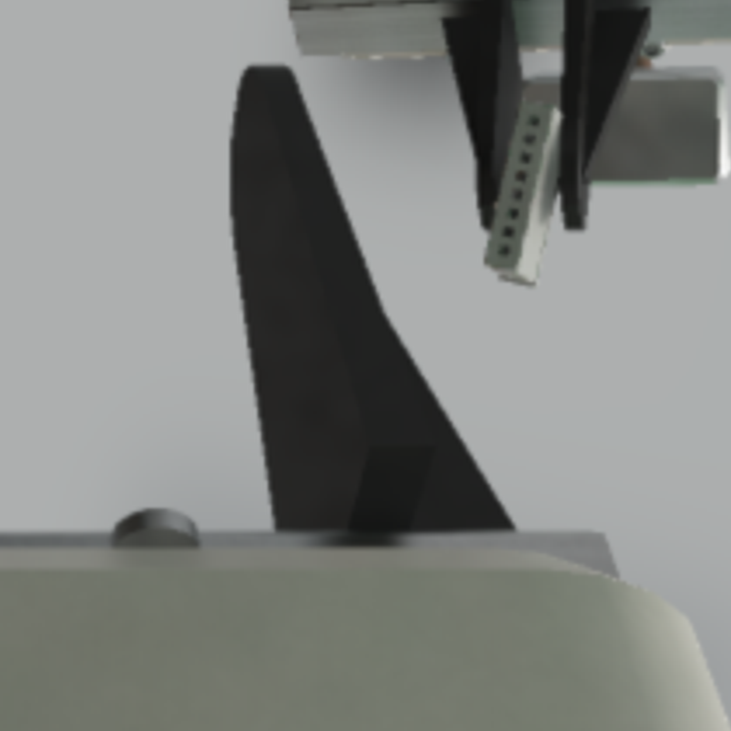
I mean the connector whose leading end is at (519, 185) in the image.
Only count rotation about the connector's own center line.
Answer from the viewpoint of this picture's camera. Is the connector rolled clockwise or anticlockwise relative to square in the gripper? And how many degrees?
12.9 deg clockwise
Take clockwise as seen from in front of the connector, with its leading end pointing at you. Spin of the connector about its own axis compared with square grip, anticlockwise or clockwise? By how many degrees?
12.9 deg clockwise
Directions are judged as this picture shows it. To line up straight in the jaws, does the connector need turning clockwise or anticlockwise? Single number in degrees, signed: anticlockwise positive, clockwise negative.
12.9
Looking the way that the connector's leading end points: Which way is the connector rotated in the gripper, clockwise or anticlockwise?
Anticlockwise
